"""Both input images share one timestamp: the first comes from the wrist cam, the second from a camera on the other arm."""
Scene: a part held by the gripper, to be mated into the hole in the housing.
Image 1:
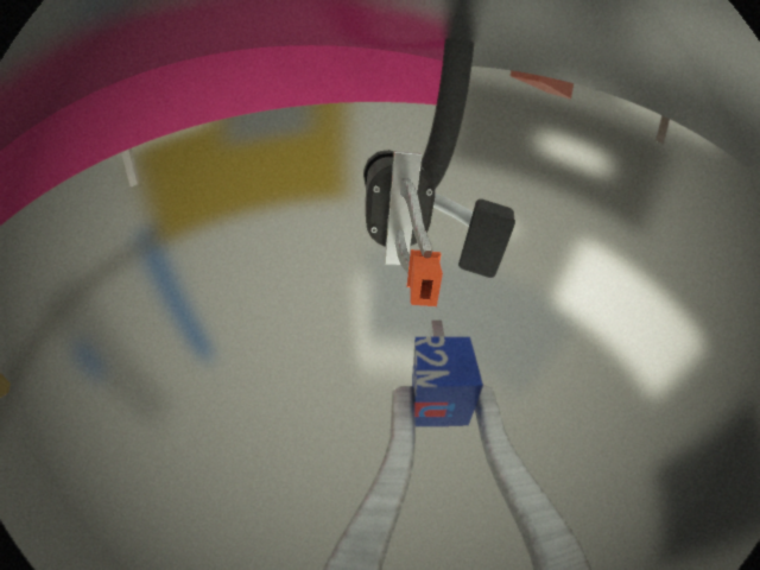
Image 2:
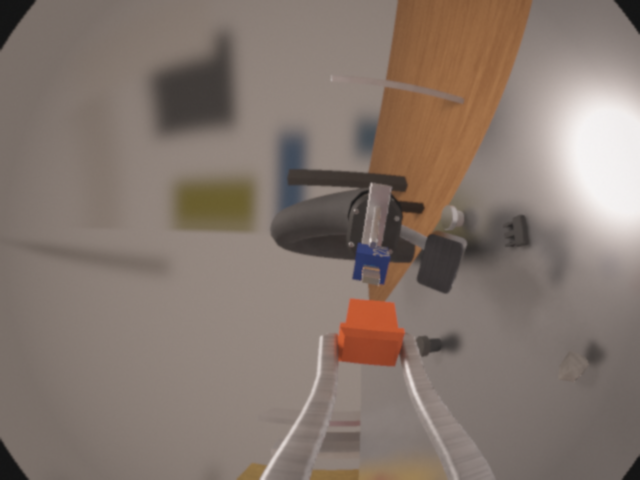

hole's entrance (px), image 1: (426, 289)
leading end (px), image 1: (435, 329)
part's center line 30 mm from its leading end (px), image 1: (443, 390)
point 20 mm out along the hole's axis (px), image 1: (429, 314)
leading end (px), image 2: (370, 280)
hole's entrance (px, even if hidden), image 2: (370, 313)
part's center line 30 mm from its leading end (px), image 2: (370, 261)
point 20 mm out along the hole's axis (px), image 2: (370, 291)
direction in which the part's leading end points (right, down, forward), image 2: [-0.18, 0.28, -0.94]
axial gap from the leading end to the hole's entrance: 29.4 mm
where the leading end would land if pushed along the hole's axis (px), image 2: (370, 310)
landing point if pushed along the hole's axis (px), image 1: (429, 290)
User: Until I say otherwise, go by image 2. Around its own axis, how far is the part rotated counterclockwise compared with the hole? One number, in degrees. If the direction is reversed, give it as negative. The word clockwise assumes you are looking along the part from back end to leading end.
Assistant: 4
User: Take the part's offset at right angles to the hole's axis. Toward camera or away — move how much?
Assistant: 1.5 mm away from the camera.
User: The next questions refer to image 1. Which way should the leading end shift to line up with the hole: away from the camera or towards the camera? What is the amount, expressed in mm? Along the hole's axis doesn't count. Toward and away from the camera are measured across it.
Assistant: towards, 0.5 mm
